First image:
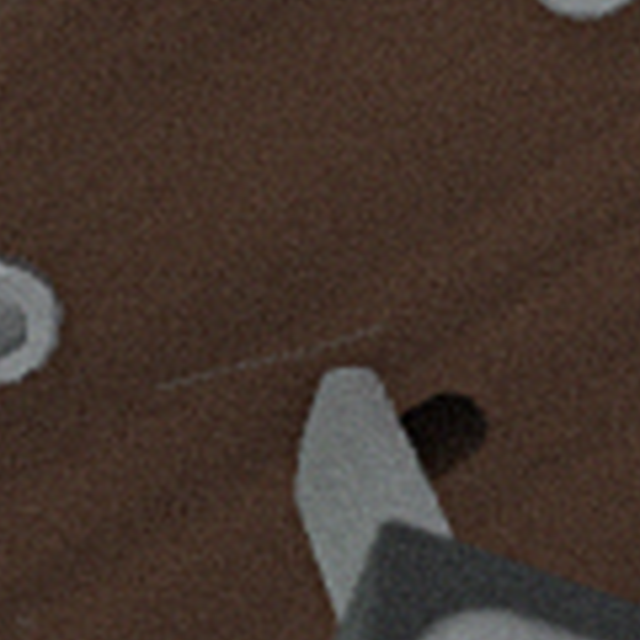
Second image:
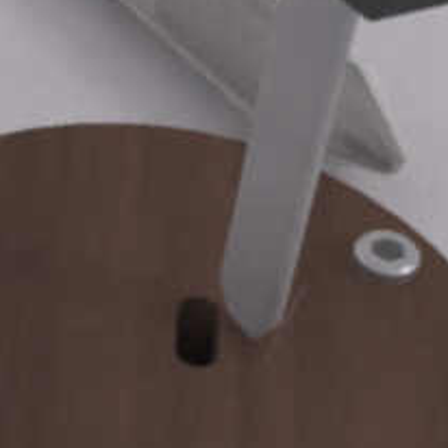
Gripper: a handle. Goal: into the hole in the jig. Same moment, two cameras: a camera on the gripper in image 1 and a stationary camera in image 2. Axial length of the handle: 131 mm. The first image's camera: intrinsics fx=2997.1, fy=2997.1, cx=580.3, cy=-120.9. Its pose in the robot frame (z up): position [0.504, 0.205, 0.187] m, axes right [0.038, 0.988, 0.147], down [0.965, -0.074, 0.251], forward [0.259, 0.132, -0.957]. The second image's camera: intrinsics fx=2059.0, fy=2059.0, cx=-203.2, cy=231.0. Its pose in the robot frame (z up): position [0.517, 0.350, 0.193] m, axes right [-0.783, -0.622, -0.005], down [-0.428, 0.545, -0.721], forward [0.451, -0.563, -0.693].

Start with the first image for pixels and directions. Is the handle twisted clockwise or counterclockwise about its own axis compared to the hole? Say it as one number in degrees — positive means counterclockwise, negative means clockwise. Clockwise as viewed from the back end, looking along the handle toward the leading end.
39
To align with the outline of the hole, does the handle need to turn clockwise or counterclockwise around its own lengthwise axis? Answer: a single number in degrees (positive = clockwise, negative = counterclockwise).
39
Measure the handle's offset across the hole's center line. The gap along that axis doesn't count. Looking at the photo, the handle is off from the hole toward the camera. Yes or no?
Yes
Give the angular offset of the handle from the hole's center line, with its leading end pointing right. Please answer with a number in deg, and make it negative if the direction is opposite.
-5
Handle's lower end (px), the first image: (326, 412)
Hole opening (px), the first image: (402, 457)
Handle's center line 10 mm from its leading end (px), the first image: (357, 487)
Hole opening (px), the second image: (198, 331)
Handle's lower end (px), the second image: (245, 320)
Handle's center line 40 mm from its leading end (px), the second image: (311, 34)
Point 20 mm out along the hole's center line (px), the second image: (225, 184)
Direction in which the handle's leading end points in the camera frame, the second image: [0.02, 0.65, 0.76]
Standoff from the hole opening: 0.04 cm
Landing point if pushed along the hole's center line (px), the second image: (244, 323)
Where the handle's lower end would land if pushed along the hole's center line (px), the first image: (325, 409)
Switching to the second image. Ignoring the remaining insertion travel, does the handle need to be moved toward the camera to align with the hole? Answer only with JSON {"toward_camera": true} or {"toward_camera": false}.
{"toward_camera": true}
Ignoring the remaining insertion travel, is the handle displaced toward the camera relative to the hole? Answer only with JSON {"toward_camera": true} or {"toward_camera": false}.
{"toward_camera": false}
